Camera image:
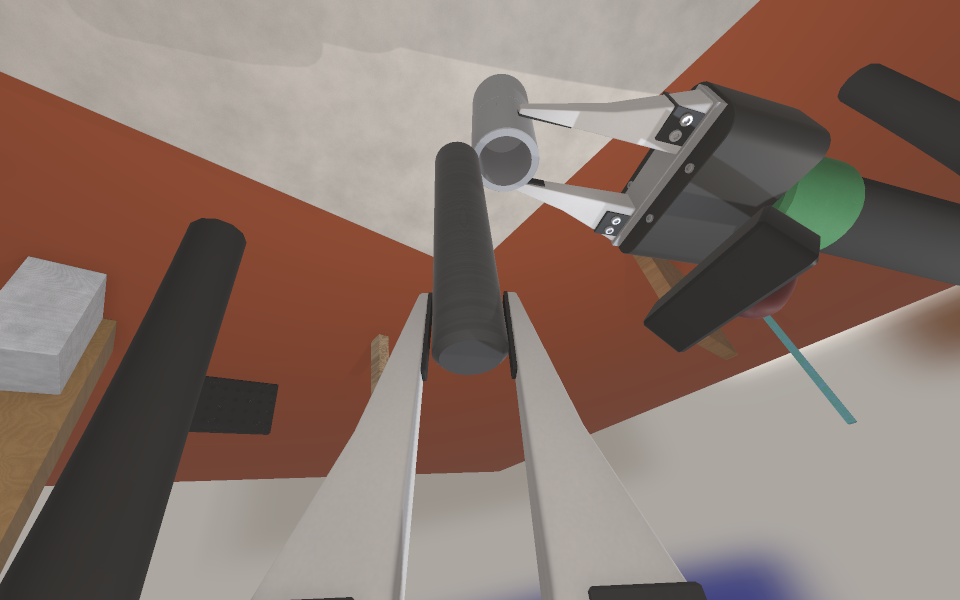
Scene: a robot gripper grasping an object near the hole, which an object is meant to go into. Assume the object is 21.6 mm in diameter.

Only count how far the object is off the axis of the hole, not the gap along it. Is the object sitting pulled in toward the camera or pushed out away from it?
Pulled in toward the camera, 2.1 mm.
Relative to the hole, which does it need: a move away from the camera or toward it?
away
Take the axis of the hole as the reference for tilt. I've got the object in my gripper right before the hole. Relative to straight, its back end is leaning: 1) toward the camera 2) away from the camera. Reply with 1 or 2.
1
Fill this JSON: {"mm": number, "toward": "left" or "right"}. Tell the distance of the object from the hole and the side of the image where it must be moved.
{"mm": 23.7, "toward": "right"}
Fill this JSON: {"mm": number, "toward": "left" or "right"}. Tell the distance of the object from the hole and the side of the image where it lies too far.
{"mm": 23.7, "toward": "left"}
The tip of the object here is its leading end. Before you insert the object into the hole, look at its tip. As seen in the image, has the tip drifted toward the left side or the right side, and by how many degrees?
The left side, 4.4 degrees
